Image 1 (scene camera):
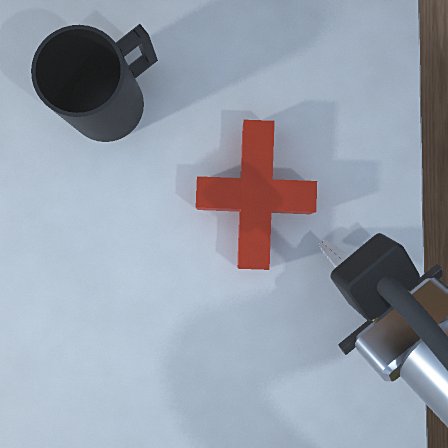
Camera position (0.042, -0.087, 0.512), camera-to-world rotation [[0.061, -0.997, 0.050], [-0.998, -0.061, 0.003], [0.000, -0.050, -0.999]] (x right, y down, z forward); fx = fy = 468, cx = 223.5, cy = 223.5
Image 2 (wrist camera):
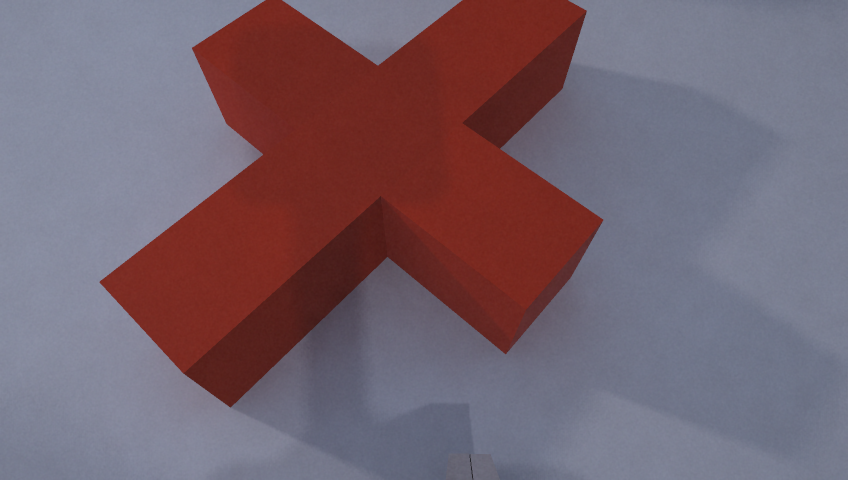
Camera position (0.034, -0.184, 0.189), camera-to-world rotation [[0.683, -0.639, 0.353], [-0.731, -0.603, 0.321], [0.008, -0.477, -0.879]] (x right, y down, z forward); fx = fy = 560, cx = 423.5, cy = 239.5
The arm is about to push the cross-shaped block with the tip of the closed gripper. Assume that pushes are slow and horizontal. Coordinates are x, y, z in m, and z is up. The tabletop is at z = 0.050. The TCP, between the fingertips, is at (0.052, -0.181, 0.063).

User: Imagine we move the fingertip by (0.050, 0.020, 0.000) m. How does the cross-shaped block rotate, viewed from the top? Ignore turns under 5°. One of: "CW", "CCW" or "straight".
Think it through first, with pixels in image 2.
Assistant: The push goes from (468, 465) to (536, 252).
In image 2, it goes mostly up.
The center of mass is at (382, 163). Projected to the push's height, it's at (383, 168).
The push's line passes right of the center of mass.
Pushing up, right of the center of mass, turns it counterclockwise.
Answer: CCW

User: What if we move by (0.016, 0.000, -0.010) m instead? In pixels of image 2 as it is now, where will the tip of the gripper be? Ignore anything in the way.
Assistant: (509, 418)

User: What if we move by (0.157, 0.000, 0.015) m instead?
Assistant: (834, 27)
